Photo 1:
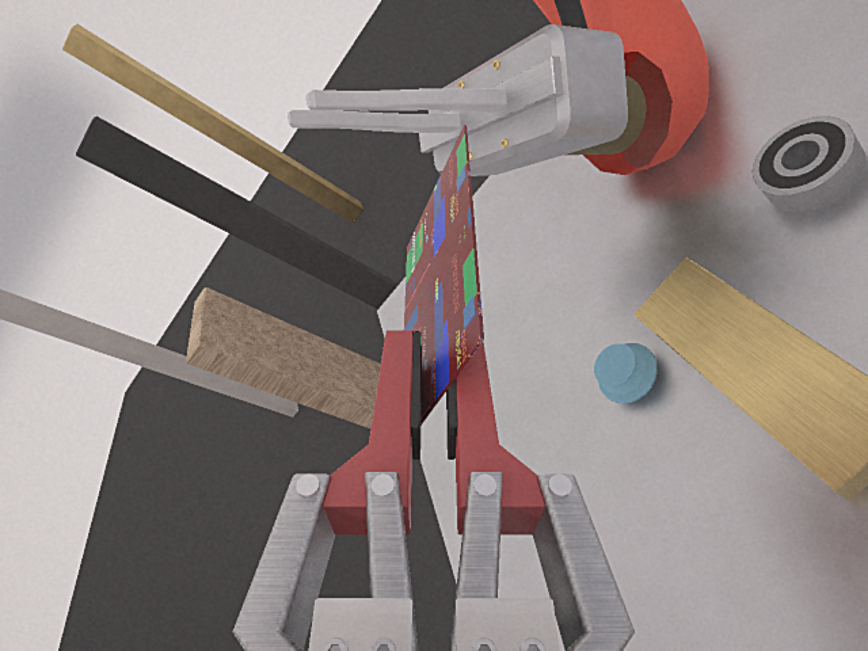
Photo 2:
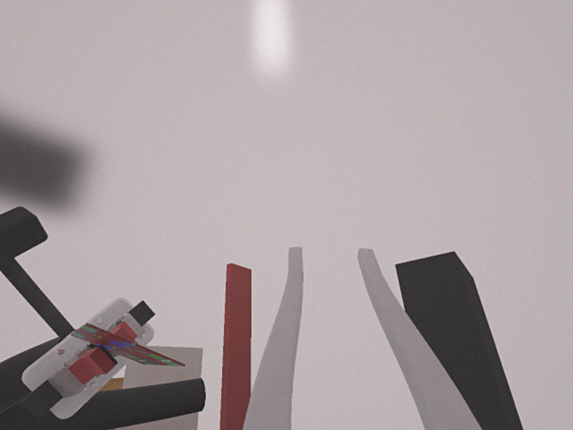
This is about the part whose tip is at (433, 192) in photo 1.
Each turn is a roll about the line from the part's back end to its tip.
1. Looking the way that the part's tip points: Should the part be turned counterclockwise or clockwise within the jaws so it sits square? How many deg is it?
21° counterclockwise
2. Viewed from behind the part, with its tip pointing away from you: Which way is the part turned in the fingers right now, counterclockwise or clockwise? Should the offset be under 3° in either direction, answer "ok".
Clockwise
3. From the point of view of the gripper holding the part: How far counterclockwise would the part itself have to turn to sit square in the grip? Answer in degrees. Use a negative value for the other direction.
21
